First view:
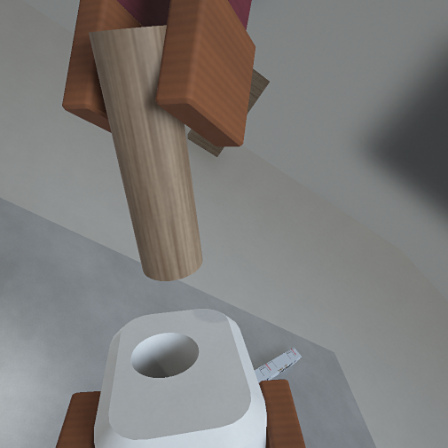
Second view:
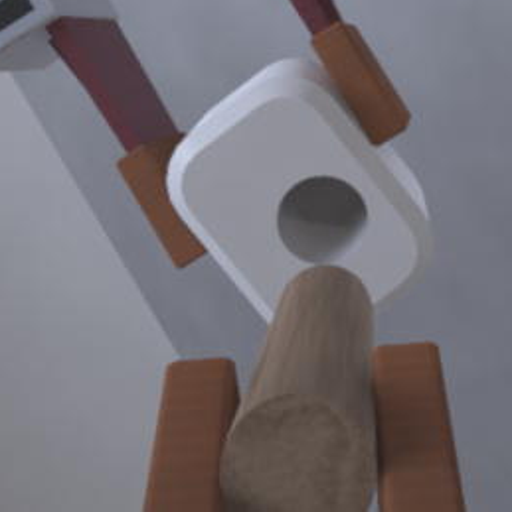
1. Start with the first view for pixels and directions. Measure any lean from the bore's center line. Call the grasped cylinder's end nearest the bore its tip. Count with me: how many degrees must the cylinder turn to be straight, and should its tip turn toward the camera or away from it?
7 degrees, toward the camera.
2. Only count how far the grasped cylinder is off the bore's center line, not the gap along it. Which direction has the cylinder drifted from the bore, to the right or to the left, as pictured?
It has drifted to the right.
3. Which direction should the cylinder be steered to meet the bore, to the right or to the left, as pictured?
It should be steered to the left.
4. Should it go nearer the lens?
Yes
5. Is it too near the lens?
No
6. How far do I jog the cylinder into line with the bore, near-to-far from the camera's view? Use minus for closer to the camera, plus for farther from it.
-5.1 mm
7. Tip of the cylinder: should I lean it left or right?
Left.
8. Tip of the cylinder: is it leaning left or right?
Right.
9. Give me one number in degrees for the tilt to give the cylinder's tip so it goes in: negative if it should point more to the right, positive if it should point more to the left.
+5°
